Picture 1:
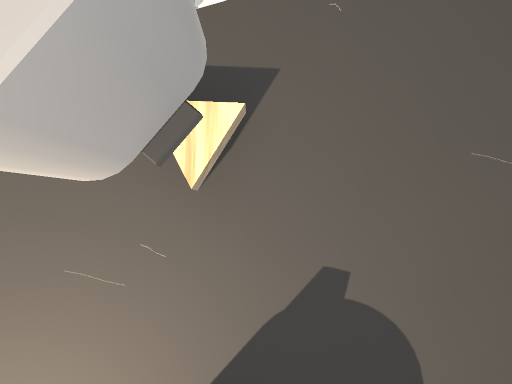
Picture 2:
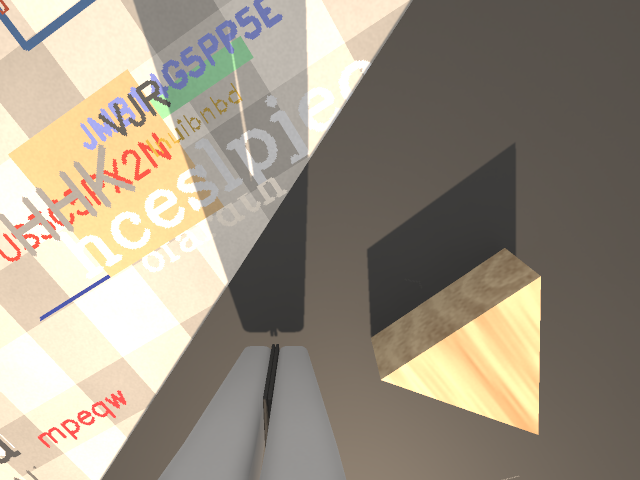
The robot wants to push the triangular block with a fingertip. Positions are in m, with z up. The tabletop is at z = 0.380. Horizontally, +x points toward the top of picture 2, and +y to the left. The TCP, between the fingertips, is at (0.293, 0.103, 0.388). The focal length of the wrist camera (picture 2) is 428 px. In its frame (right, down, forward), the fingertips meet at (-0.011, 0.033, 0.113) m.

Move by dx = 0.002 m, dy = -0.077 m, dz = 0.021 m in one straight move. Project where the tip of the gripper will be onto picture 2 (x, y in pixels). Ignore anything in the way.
(624, 411)

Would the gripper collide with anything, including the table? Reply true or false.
true
